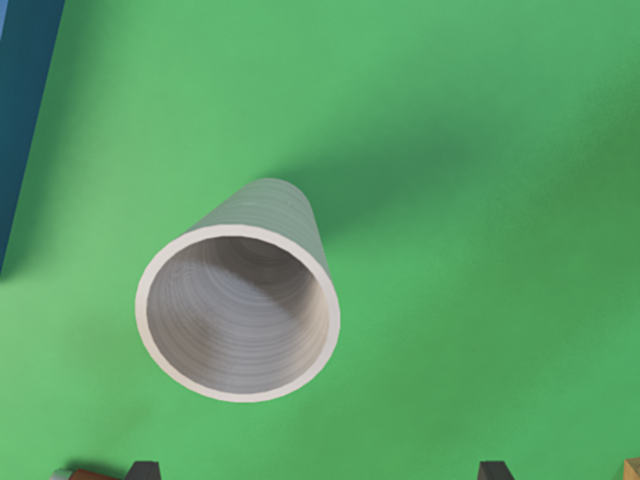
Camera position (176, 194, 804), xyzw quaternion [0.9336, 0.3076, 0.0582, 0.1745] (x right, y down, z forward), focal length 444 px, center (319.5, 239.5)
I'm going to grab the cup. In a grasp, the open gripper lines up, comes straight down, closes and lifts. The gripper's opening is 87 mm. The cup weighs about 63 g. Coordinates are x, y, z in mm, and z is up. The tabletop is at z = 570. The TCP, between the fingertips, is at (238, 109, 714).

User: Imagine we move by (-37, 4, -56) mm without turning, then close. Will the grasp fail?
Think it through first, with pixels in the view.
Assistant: Open fingertips: (128, 296) and (362, 296)
Their height above the table: 88 mm
Way in: clear.
The fingers overlap it by 18 mm from their tips.
Width at the pads: 67 mm
Once gripped, the pads press on it about 5° from head-on.
Weight: about 63 g
Center of mass: (258, 256), 1 mm horizontally from the middle of where it's gripped
The pads can hold that.
Answer: No.

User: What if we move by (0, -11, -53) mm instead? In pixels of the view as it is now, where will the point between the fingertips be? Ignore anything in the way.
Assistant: (302, 378)

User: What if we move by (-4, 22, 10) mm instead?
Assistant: (360, 450)

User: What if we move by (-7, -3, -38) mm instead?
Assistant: (300, 379)

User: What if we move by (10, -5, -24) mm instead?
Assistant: (335, 434)

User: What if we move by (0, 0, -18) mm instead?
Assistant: (319, 425)

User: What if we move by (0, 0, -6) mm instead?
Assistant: (319, 457)
